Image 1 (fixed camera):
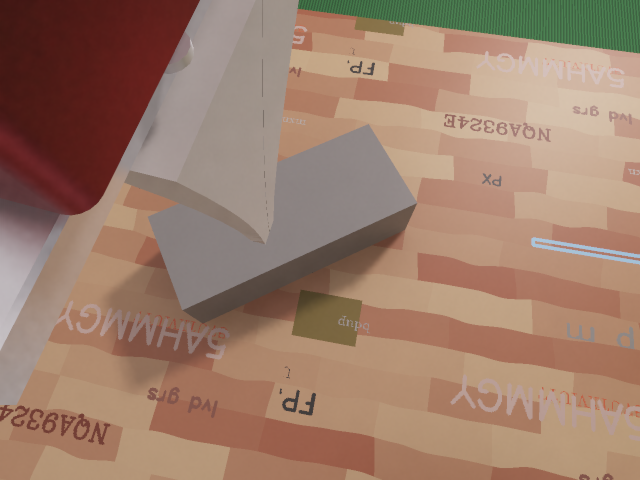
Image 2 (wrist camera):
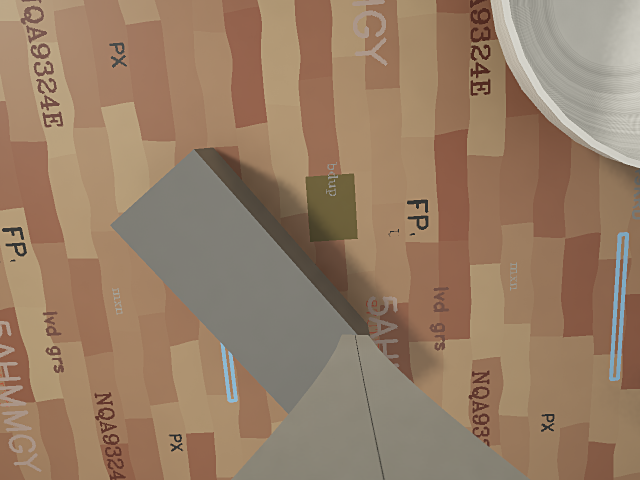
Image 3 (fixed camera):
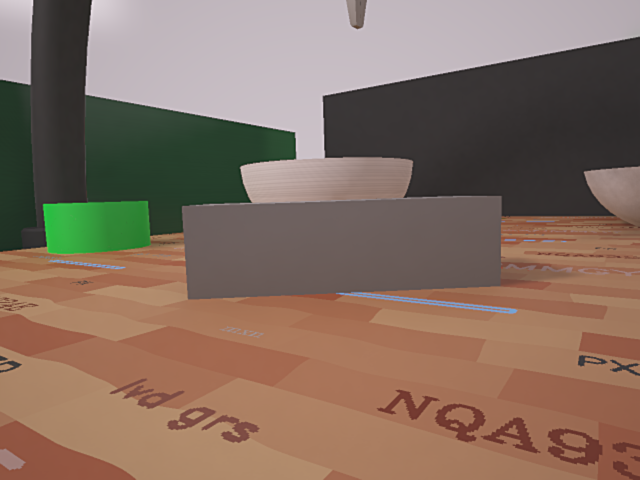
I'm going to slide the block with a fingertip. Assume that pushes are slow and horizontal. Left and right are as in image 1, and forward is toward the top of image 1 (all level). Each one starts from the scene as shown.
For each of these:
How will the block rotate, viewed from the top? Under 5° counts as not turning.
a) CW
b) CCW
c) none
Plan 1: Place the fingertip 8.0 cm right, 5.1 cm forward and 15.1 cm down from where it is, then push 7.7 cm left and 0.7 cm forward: b
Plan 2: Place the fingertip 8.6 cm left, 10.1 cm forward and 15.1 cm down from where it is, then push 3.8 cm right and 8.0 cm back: b
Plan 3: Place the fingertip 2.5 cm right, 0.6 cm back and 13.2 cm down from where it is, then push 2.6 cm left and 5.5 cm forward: c
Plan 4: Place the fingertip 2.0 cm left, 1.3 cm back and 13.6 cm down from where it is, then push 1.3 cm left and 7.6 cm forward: a
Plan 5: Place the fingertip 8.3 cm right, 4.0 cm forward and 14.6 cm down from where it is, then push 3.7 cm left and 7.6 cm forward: b
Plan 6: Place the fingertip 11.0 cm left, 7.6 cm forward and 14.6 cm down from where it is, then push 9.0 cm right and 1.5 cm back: b
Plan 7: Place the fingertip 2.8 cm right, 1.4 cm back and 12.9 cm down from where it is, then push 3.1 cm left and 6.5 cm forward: c
